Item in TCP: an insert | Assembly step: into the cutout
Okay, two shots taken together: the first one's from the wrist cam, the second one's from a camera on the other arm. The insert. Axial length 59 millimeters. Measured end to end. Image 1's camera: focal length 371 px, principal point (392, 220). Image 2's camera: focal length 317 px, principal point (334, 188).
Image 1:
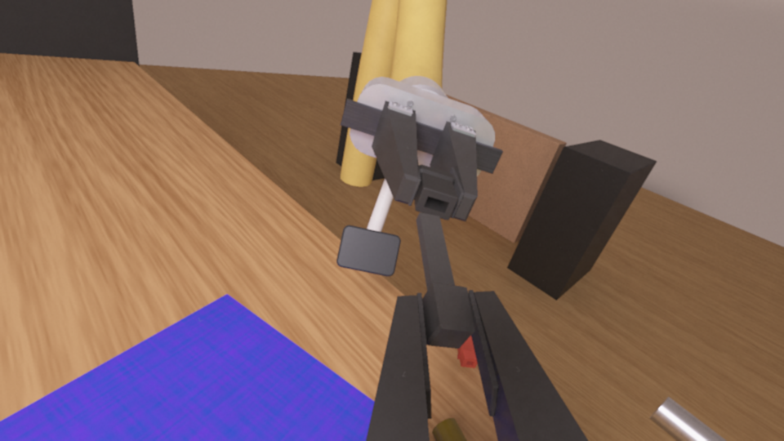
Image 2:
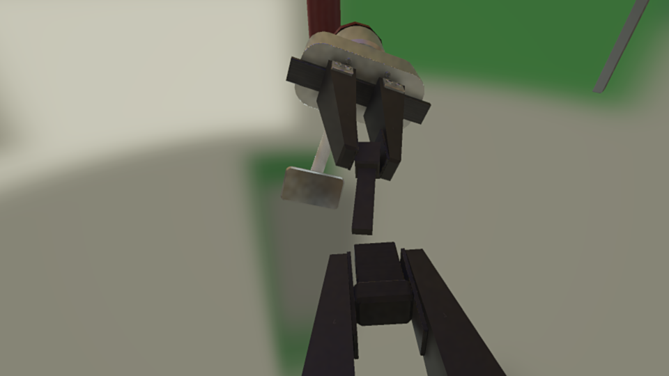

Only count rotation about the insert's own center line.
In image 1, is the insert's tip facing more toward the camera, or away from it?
Away
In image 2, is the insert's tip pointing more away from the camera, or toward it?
Toward
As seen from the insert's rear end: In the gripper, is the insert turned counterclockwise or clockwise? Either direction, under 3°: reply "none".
Clockwise
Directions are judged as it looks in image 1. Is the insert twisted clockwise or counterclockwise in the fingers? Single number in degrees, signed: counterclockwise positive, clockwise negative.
-22
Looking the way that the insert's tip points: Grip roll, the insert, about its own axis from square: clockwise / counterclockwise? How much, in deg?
Clockwise, 22°
